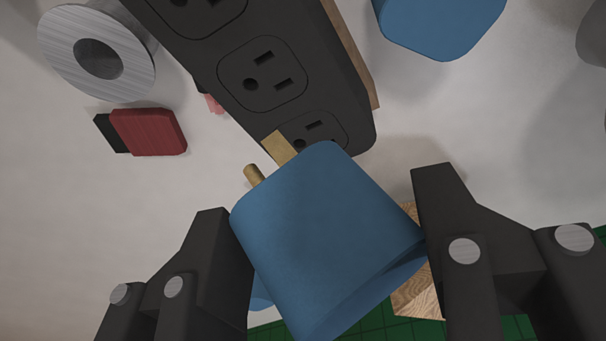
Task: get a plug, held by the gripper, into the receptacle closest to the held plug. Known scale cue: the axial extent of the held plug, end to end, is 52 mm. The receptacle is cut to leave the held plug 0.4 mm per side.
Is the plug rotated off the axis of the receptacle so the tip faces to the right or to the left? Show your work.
Tip at (263, 156)
50 mm back along its center line: (364, 289)
If it were straight, that would be at (242, 325)
The difference has a component of 117.2 px to the right
At about 4.36 px/mm, that's 117.2 / 4.36 = 26.9 mm
Its back end leans asin(26.9 / 50) = 33° that way, so its tip points to the left
=> left

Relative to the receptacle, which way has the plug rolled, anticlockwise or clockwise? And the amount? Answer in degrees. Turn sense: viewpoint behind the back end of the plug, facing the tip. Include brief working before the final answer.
Across its tip, its midline runs from (243, 172) to (284, 141)
Matched to the receptacle, that would run from (245, 174) to (282, 139)
So it's rolled about 10° clockwise
=> 10° clockwise

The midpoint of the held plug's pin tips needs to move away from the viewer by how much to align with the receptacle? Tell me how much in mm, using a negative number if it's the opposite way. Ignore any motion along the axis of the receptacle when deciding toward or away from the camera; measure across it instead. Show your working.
Tip at (263, 156), receptacle at (262, 78)
Gap along the axis ≈ 34.9 mm
Pushed straight in, it lands at (271, 91)
Its miss has a component of 11.7 px away from the viewer
Scale that way ≈ 2.21 px/mm
Offset = 11.7 / 2.21 = 5.3 mm
=> -5.3
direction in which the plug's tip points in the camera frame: [-0.54, -0.64, 0.55]
